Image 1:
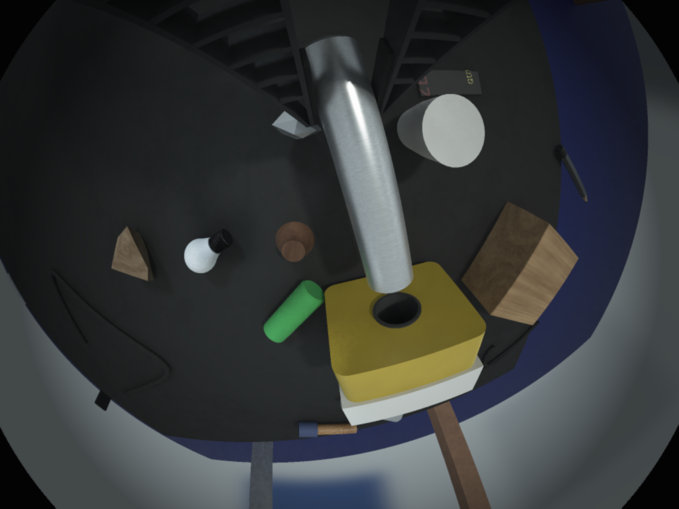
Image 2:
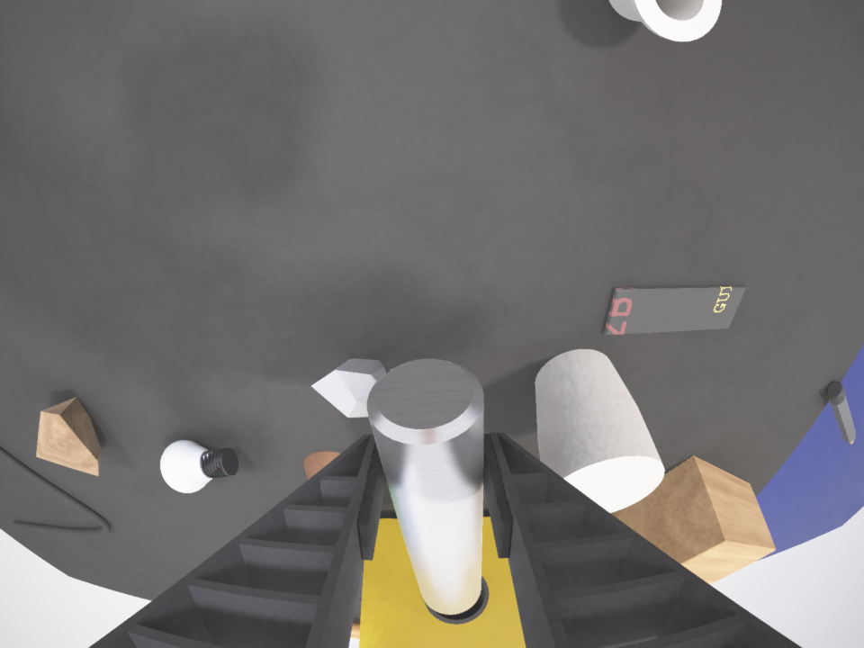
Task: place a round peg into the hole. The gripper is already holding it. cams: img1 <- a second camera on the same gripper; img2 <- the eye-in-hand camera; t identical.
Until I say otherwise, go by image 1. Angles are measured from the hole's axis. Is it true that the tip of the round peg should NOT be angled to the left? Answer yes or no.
no

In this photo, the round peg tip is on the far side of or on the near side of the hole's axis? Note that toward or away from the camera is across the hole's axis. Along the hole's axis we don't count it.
Near side

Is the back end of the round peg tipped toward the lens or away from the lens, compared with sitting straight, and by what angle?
Away from the lens, 2°
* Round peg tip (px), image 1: (391, 281)
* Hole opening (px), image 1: (396, 308)
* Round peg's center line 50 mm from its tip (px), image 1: (368, 183)
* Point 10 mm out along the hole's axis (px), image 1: (395, 295)
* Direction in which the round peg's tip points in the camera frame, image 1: [0.28, 0.86, 0.43]
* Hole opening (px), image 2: (456, 593)
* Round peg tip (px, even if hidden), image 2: (451, 588)
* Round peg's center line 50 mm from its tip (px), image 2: (443, 535)
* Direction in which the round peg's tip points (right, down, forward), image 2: [0.07, 0.80, 0.59]
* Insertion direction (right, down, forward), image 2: [0.01, 0.77, 0.64]
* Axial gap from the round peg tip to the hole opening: 24.1 mm
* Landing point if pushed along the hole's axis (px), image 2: (449, 603)
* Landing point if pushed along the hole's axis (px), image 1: (394, 314)

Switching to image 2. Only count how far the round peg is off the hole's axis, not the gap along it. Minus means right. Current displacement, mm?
3.0 mm

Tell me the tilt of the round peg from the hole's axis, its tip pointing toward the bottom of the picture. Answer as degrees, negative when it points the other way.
3

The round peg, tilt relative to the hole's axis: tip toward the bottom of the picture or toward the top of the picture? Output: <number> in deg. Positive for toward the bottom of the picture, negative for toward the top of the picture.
3
